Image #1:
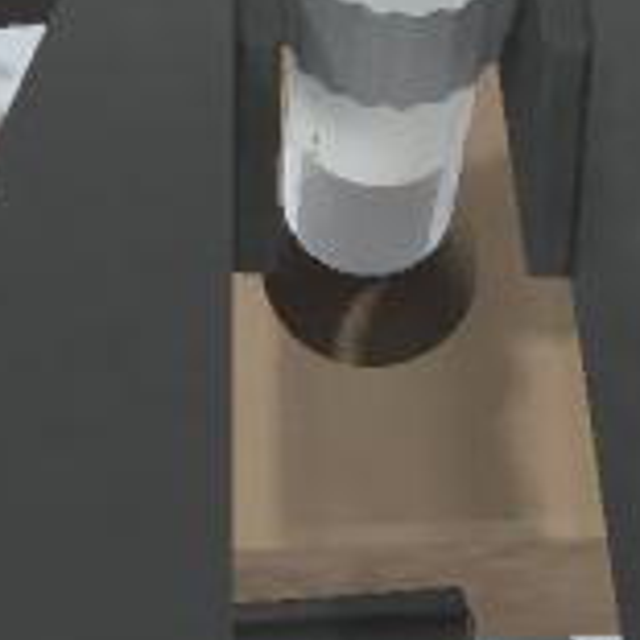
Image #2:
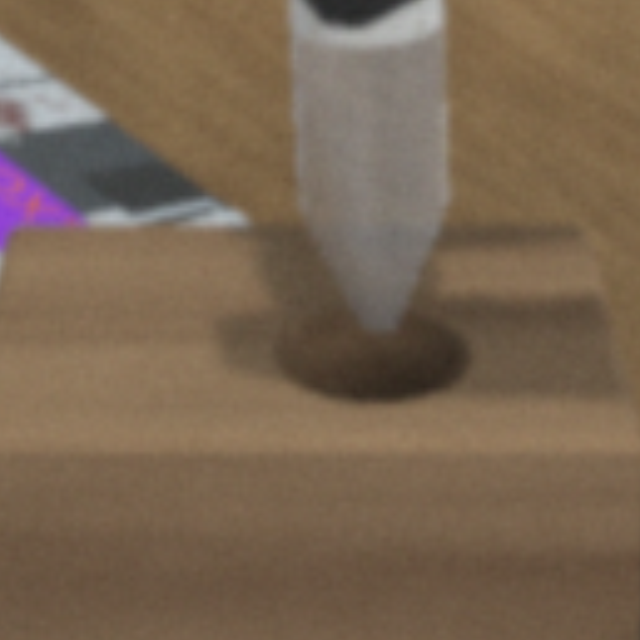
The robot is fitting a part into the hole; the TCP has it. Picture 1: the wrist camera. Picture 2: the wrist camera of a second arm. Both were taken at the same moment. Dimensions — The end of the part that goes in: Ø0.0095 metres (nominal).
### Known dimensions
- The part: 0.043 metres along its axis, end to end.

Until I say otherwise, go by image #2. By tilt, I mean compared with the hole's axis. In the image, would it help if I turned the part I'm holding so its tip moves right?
No

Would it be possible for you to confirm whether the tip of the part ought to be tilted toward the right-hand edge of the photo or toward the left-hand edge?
It ought to be tilted toward the left-hand edge.

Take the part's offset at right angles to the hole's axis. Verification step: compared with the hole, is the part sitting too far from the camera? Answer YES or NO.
NO

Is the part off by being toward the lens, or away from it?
Toward the lens, 0.7 mm.

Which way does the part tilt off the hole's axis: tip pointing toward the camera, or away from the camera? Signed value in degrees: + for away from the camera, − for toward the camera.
-1
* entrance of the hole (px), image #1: (369, 262)
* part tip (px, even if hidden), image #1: (360, 254)
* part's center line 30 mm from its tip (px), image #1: (390, 24)
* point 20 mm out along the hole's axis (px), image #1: (385, 134)
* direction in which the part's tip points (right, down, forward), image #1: [-0.03, 0.48, 0.88]
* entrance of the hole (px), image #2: (372, 354)
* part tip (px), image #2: (378, 323)
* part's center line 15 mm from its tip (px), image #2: (370, 107)
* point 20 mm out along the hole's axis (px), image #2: (374, 68)
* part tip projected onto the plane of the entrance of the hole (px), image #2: (378, 359)
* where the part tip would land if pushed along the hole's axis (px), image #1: (358, 269)

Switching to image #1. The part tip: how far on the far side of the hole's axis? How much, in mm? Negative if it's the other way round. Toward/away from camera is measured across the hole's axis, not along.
-0.5

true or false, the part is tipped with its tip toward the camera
true

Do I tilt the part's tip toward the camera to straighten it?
No.
